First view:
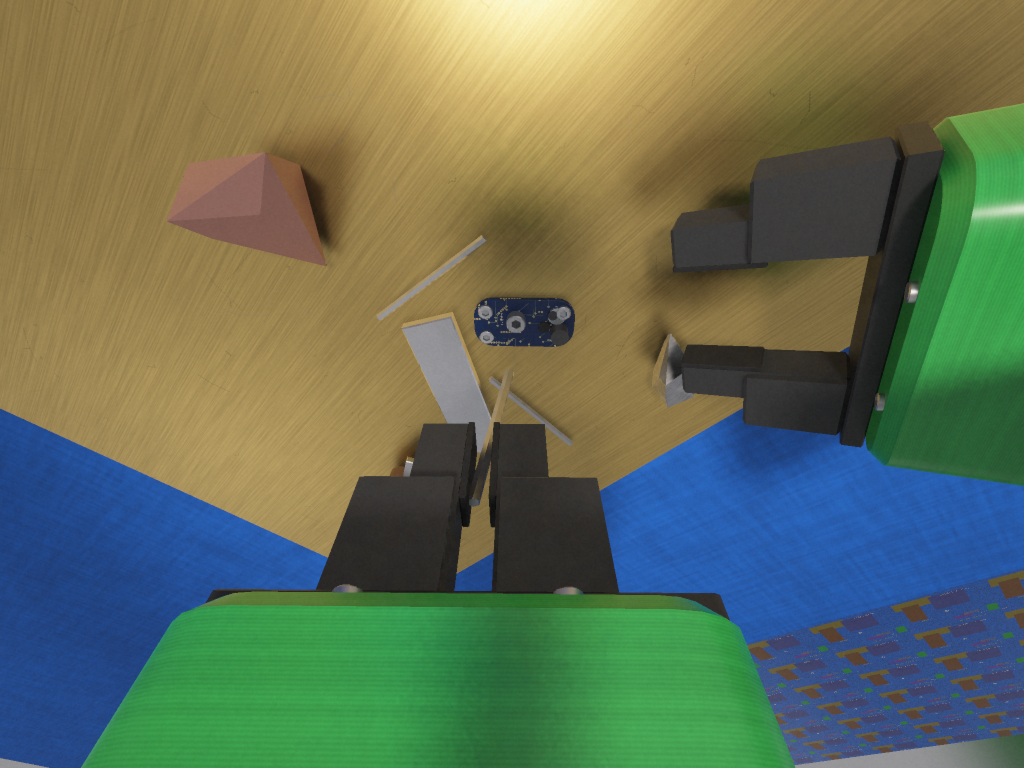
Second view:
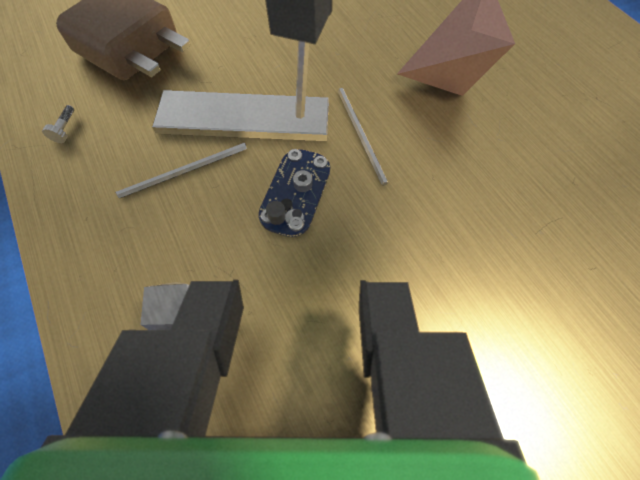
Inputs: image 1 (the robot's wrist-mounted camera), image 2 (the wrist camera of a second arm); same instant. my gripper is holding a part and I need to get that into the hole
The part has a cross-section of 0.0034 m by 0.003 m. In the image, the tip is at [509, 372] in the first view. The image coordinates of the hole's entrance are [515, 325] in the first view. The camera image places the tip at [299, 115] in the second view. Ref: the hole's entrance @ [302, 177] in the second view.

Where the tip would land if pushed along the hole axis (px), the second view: [303, 175]
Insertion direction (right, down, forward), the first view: [0.04, -0.59, 0.80]

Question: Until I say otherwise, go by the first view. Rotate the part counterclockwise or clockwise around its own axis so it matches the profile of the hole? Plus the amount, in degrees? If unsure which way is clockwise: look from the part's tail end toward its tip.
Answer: Hard to tell from this view: probably between 5° clockwise and 26° counterclockwise. A closer look or another angle would help.
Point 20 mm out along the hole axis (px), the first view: [514, 349]
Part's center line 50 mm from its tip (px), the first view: [482, 469]
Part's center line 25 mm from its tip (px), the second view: [303, 50]
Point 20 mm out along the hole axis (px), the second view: [300, 147]

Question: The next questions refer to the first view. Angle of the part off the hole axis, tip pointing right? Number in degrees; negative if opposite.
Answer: 6

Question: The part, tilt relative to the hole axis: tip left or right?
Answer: Right
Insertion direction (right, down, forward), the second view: [-0.01, 0.43, 0.90]

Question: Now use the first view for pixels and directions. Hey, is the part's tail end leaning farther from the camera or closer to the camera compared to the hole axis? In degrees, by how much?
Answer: Closer, 3°

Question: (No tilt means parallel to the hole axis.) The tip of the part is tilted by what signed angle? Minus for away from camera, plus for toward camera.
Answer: -3°
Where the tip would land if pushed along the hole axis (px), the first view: [513, 325]

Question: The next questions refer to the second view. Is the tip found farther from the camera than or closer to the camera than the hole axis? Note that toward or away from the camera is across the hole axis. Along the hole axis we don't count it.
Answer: Farther
